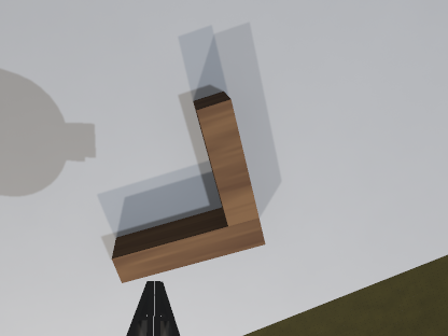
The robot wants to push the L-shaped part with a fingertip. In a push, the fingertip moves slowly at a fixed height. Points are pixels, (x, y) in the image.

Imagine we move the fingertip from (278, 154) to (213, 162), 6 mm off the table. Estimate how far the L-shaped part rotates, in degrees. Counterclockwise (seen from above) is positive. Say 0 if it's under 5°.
16
